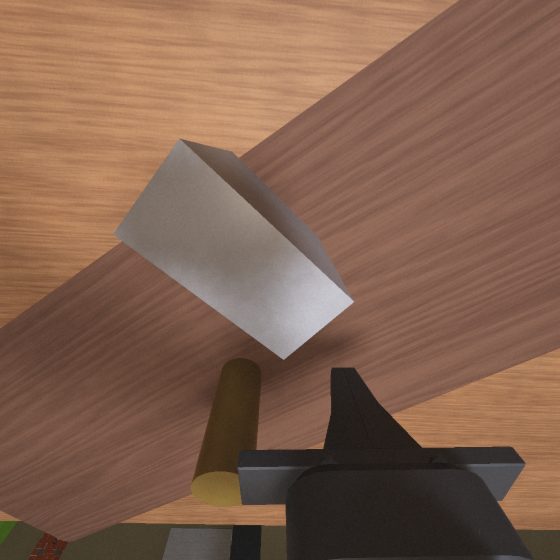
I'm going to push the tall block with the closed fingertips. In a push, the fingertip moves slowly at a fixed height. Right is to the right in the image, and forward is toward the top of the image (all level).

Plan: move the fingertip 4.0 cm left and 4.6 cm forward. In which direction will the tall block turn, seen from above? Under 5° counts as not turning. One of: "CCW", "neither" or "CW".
CW

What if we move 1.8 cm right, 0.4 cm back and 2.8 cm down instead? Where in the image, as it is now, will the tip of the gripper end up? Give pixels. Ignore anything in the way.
[359, 342]

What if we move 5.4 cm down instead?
[323, 313]

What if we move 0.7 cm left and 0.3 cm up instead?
[328, 376]

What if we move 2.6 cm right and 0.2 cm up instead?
[394, 373]
